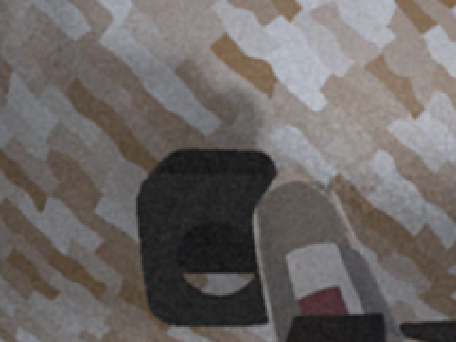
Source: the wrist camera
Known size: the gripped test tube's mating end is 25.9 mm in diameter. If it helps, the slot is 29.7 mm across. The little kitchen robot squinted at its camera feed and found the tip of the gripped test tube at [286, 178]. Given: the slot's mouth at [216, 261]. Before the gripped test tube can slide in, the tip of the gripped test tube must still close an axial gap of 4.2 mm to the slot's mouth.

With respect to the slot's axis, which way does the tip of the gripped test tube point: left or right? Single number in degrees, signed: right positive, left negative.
-4

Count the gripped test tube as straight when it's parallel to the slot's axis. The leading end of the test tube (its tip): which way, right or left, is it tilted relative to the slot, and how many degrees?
Left, 4°

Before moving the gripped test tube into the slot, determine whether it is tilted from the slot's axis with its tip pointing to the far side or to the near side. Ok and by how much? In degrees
16° to the near side

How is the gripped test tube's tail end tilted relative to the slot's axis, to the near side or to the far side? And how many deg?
16° to the far side

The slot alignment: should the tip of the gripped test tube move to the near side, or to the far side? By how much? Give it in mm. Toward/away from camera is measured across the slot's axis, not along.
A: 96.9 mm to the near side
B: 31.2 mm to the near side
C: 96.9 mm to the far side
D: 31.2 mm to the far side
D

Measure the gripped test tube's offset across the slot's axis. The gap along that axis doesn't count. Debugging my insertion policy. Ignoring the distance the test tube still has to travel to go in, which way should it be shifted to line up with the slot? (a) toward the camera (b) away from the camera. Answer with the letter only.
b

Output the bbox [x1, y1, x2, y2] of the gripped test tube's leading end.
[276, 170, 295, 186]

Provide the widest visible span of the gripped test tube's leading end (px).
19

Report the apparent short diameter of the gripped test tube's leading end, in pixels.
17

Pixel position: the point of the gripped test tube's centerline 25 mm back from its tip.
[299, 223]

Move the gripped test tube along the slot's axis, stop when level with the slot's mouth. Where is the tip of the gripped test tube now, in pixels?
[284, 175]
